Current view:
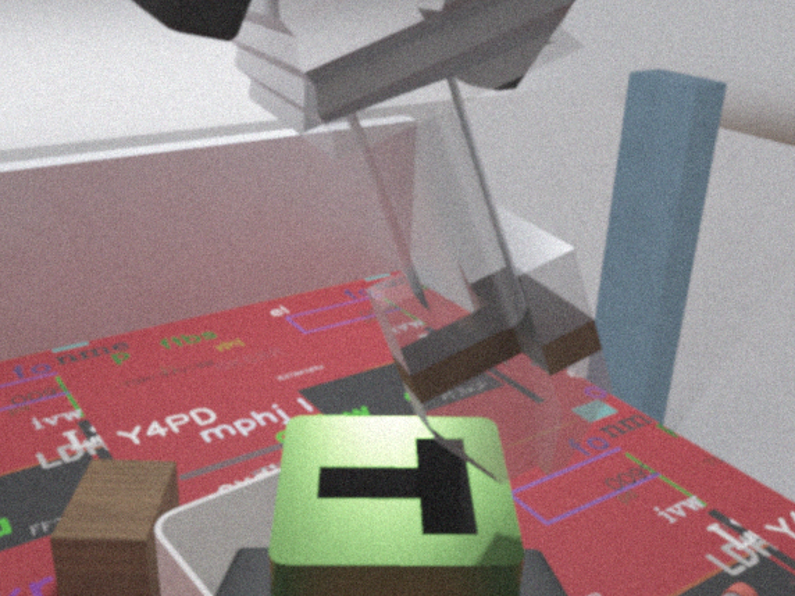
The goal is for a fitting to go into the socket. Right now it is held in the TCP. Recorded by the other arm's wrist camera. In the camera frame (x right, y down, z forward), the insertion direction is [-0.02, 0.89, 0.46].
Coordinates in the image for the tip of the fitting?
x=524, y=465
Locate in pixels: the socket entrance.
x=394, y=482
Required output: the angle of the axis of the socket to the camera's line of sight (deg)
51.6
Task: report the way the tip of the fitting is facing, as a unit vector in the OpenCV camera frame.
[0.33, 0.83, 0.44]
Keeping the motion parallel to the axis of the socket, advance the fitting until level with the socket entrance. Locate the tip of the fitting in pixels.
x=520, y=496
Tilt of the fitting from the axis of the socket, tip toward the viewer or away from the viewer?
away
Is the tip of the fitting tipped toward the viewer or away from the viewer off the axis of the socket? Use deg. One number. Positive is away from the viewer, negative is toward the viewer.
3.5
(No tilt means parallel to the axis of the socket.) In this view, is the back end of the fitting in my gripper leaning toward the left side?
Yes
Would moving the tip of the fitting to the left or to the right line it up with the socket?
left
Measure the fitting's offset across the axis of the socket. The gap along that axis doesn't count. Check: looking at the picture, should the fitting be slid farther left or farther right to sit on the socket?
Farther left
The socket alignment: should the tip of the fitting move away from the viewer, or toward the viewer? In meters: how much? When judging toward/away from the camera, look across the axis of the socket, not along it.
0.000 m
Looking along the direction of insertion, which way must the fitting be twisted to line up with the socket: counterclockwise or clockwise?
clockwise
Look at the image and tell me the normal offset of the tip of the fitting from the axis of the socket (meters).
0.014
